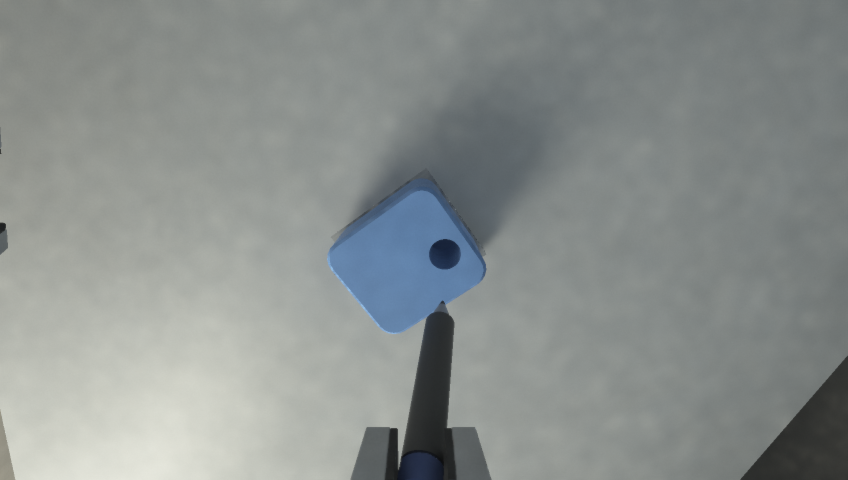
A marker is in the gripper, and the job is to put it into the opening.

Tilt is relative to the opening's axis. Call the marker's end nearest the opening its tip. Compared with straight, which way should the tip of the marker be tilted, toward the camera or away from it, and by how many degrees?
Away from the camera, 8°
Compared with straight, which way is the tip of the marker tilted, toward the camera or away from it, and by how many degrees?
Toward the camera, 8°
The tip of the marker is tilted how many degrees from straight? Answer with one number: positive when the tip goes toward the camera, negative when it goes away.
+8°
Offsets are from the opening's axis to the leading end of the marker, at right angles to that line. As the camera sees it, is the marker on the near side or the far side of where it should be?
the far side
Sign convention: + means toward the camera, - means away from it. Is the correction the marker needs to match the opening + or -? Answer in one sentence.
The correction is +.
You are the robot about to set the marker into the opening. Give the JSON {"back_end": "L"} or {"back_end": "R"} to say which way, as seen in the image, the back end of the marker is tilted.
{"back_end": "L"}
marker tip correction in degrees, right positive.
-9
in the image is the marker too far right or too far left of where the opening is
too far left
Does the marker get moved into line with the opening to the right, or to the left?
right
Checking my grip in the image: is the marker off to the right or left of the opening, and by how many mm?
Left, 4.9 mm
